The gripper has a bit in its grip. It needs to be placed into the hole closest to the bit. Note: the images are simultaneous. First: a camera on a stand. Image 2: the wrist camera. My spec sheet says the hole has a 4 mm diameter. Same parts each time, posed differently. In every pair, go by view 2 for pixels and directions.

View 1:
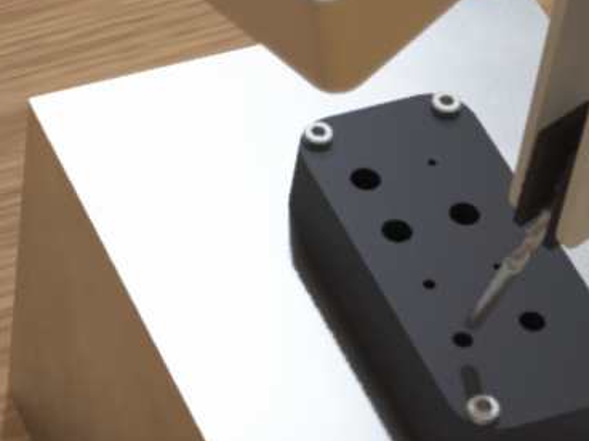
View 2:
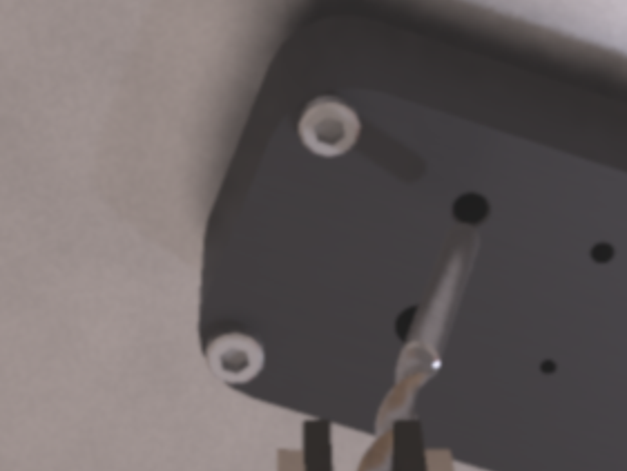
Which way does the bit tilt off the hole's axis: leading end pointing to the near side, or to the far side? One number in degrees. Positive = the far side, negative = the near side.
+9
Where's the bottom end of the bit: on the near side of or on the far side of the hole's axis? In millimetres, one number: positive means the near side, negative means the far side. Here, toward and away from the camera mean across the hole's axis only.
+1.1
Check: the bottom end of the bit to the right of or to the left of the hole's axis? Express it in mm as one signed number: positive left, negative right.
+1.3
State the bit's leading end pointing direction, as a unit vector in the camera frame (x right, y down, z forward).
[0.26, -0.19, 0.95]

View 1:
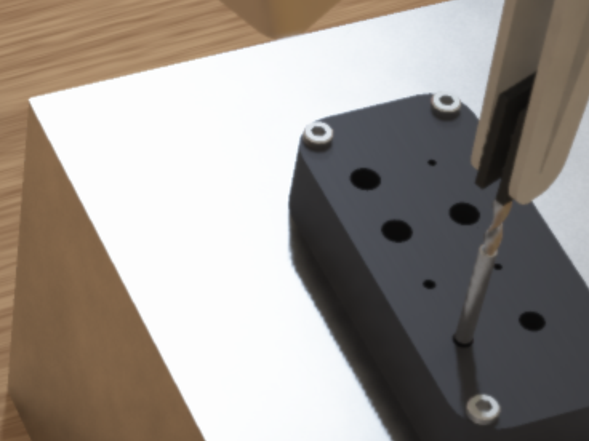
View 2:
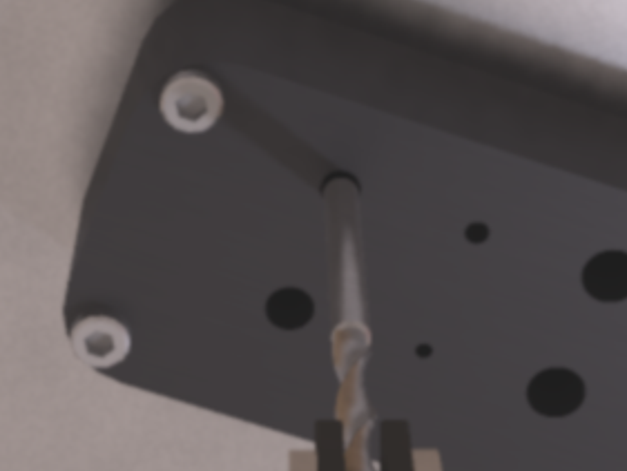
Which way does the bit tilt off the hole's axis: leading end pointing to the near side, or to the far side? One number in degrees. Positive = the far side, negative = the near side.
0
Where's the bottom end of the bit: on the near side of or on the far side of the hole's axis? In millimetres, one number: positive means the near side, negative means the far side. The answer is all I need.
0.0
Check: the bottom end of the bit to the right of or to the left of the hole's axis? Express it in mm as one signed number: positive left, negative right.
0.0
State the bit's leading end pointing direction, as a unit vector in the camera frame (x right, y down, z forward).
[0.00, -0.30, 0.95]

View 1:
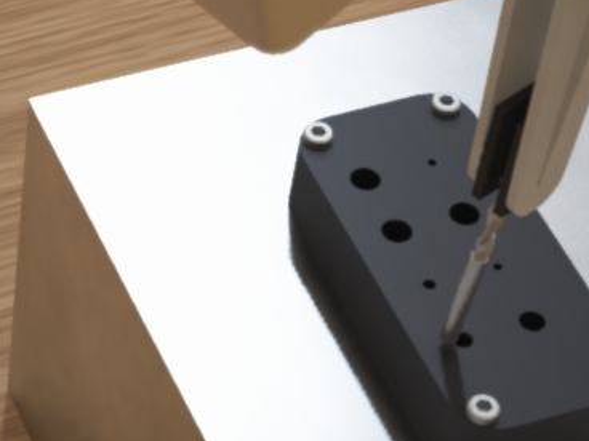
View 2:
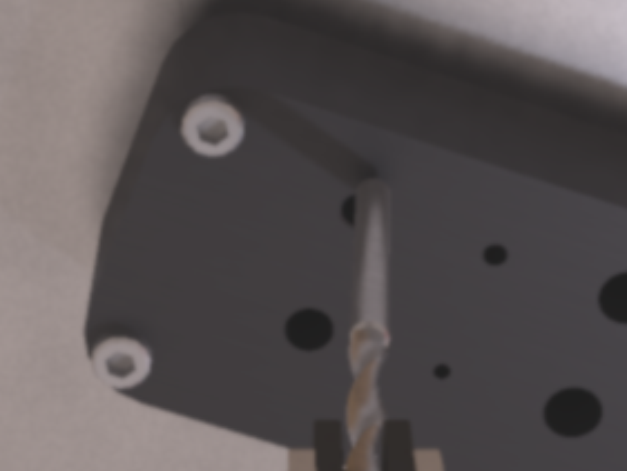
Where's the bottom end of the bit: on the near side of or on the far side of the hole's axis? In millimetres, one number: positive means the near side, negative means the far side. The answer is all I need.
+3.2
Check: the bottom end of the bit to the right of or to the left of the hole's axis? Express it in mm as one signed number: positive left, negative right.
-1.7
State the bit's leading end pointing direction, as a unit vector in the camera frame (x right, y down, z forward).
[0.07, -0.30, 0.95]

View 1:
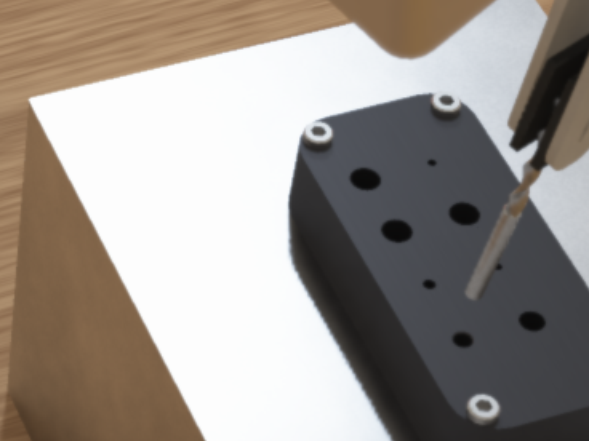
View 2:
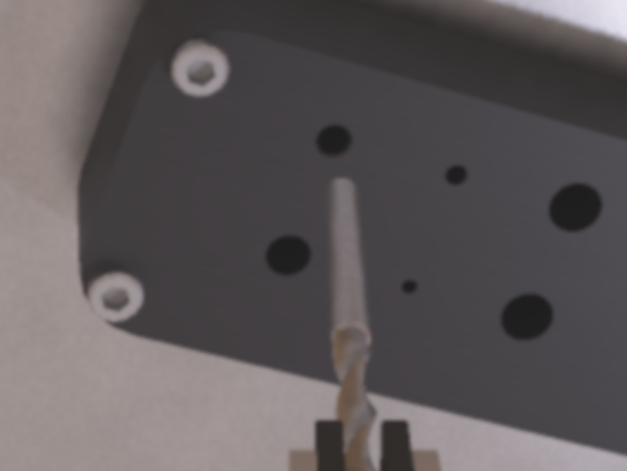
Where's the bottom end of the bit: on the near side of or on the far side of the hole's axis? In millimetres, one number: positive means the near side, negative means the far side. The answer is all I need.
+4.9
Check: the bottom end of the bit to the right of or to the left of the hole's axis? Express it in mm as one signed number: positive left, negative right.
+1.0
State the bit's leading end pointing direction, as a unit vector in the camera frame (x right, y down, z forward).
[0.00, -0.30, 0.95]

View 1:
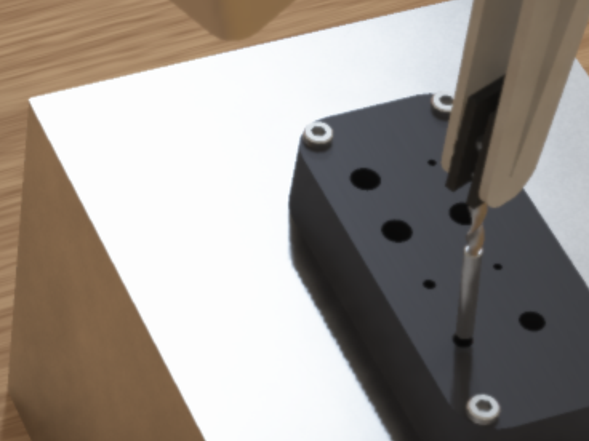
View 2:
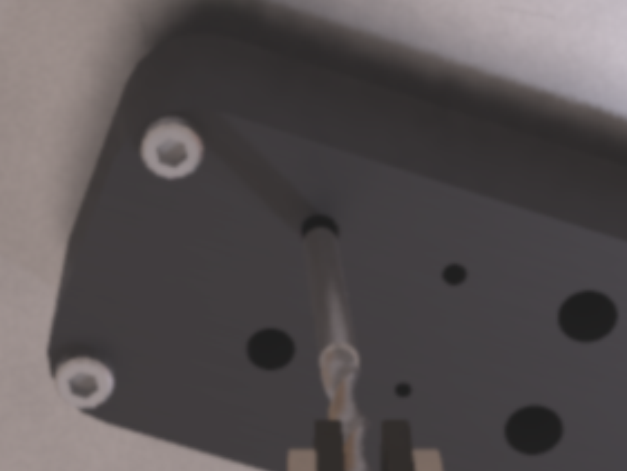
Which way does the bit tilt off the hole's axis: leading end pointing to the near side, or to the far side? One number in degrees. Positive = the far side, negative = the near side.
+8
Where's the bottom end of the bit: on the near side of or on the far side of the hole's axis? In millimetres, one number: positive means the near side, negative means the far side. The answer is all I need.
0.0
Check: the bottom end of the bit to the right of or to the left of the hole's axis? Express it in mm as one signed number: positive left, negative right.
0.0
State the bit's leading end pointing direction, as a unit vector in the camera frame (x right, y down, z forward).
[-0.04, -0.17, 0.98]
